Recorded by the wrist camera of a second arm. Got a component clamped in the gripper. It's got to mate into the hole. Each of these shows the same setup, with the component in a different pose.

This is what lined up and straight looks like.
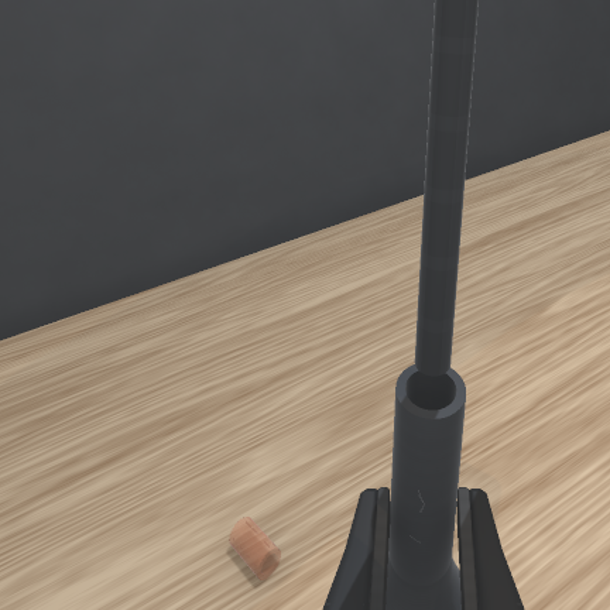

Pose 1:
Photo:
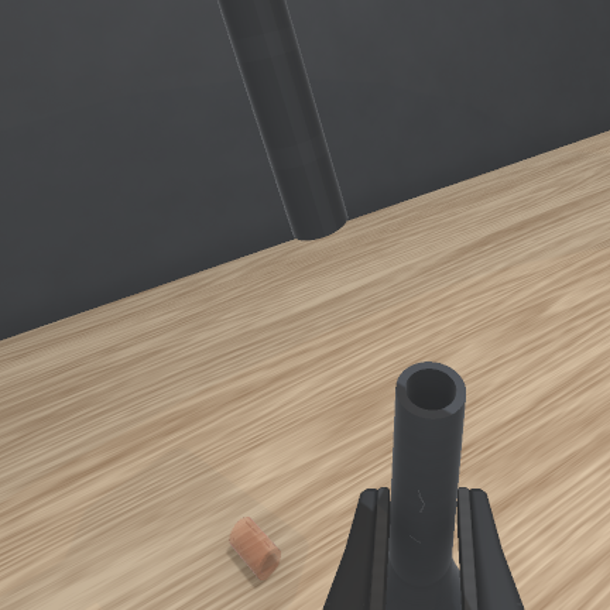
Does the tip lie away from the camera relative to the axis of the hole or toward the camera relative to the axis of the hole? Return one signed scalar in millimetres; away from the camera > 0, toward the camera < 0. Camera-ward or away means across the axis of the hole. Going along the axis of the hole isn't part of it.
-17.0
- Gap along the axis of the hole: 34.9 mm

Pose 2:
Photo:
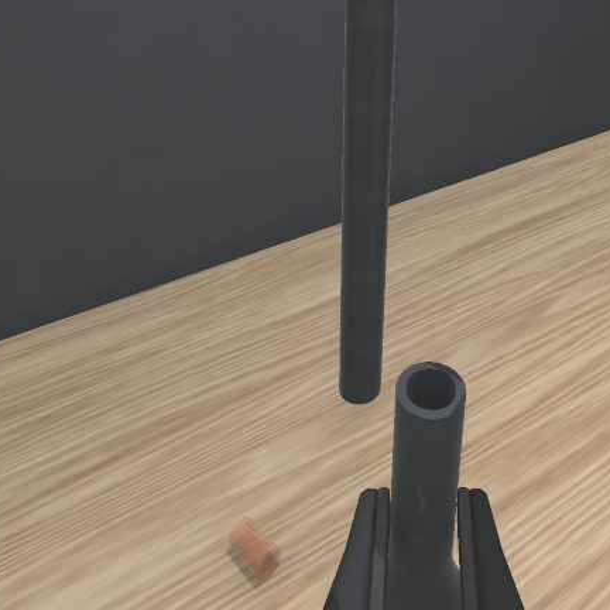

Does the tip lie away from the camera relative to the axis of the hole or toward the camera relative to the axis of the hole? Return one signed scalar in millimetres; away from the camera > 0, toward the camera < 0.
-8.4
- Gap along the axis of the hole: 8.0 mm

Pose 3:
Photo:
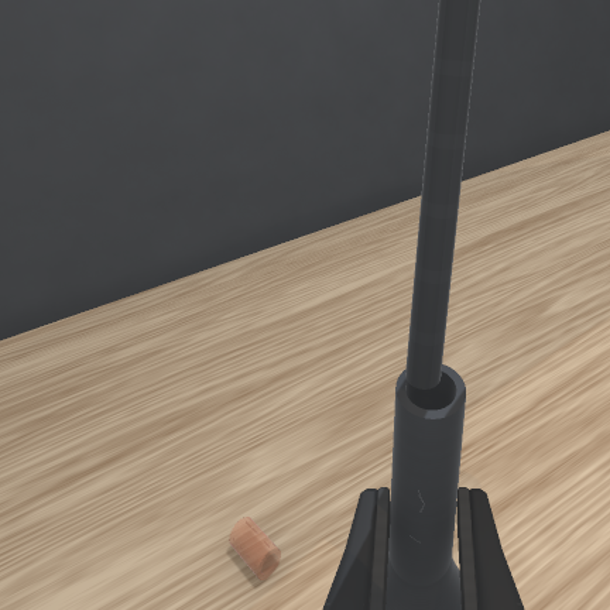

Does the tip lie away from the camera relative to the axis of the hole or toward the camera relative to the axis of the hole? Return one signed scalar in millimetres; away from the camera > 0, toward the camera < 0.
0.8
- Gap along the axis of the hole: 1.3 mm

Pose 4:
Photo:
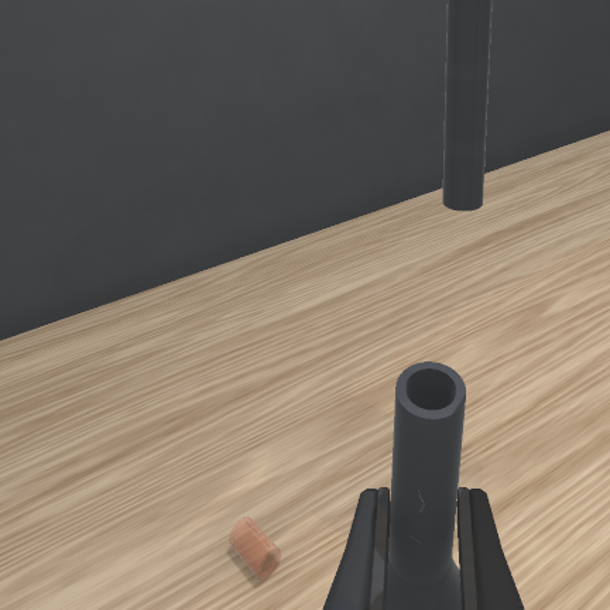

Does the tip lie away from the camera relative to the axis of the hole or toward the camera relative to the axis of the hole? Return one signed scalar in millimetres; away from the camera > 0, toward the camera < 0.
-0.9
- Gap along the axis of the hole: 30.1 mm

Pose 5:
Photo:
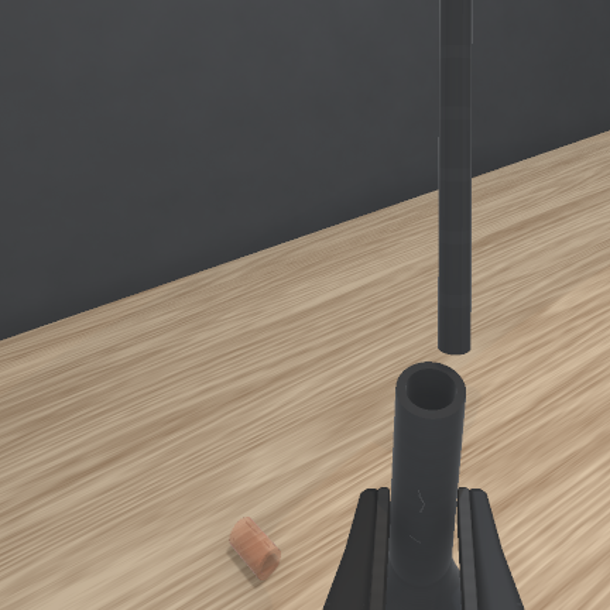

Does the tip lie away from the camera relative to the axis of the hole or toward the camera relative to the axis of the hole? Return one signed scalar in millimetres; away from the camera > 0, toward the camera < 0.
5.9
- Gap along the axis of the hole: 2.5 mm

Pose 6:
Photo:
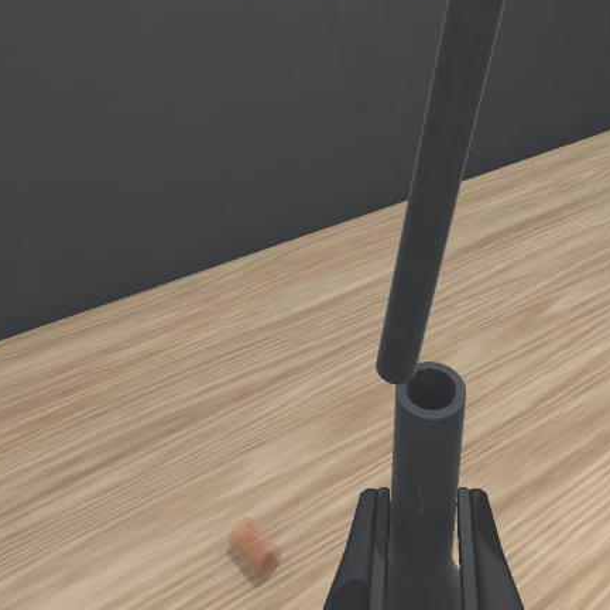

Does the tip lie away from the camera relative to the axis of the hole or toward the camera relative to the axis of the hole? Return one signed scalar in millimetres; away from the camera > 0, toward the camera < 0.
-7.1
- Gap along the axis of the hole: 10.0 mm

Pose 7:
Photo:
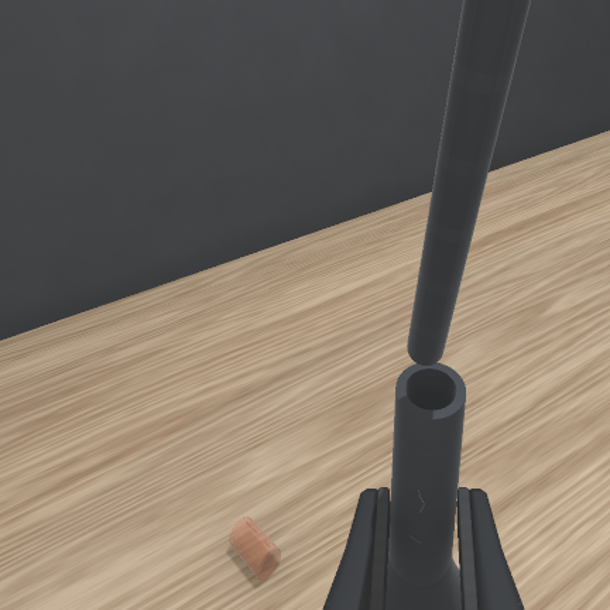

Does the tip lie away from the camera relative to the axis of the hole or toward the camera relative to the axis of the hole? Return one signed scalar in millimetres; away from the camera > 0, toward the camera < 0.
-1.2
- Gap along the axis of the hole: 8.0 mm
